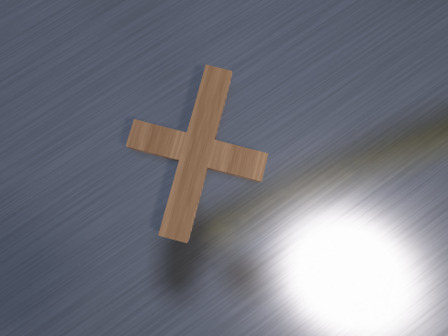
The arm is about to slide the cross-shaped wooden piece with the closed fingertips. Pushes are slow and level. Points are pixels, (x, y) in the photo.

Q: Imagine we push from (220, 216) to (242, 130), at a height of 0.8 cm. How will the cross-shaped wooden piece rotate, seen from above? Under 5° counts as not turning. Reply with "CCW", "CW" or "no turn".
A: CCW
